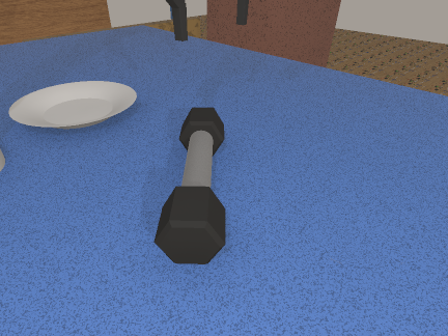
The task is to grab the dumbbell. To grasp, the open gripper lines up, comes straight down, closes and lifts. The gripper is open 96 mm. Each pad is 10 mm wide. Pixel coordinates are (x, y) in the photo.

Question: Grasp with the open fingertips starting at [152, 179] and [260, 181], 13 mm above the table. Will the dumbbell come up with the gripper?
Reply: Yes
